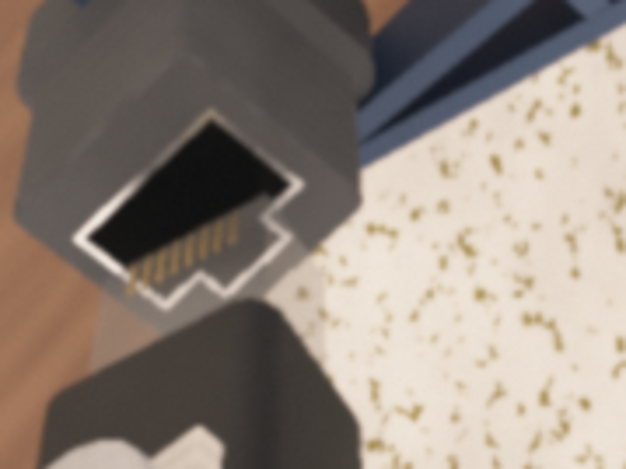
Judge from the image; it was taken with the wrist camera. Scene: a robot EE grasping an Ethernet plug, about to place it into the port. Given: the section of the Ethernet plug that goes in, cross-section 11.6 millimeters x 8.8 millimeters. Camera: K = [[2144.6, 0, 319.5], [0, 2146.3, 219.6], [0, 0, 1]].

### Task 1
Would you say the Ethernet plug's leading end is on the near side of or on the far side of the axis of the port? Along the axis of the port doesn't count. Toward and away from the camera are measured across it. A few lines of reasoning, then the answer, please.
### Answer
Tip at (213, 276), port at (187, 211)
Gap along the axis ≈ 6.3 mm
Pushed straight in, it lands at (215, 221)
Its miss has a component of 8.9 px to the far side
Scale that way ≈ 13.63 px/mm
Offset = 8.9 / 13.63 = 0.7 mm
=> Far side

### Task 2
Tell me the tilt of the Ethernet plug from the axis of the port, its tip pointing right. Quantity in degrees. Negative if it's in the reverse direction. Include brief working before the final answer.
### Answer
Tip at (213, 276)
10 mm back along its center line: (207, 367)
If it were straight, that would be at (210, 372)
The difference has a component of 2.7 px left
At about 17.77 px/mm, that's 2.7 / 17.77 = 0.2 mm
Its rear end leans asin(0.2 / 10) = 1° that way, so its tip points right
=> 1

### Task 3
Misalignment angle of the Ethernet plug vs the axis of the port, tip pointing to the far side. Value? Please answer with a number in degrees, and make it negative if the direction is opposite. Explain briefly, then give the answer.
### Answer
Tip at (213, 276)
10 mm back along its center line: (207, 367)
If it were straight, that would be at (210, 372)
The difference has a component of 4.4 px to the near side
At about 14.54 px/mm, that's 4.4 / 14.54 = 0.3 mm
Its rear end leans asin(0.3 / 10) = 2° that way, so its tip points to the far side
=> 2

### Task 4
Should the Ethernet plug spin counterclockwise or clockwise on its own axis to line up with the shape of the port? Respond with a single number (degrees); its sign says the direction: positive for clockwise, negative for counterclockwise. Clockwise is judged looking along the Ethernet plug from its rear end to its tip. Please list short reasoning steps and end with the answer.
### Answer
Across its tip, its midline runs from (133, 318) to (296, 233)
Matched to the port, that would run from (149, 334) to (279, 215)
So it's rolled about 15° clockwise
=> -15
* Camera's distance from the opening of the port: 13.5 cm
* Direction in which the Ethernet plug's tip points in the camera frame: [-0.01, -0.49, 0.87]
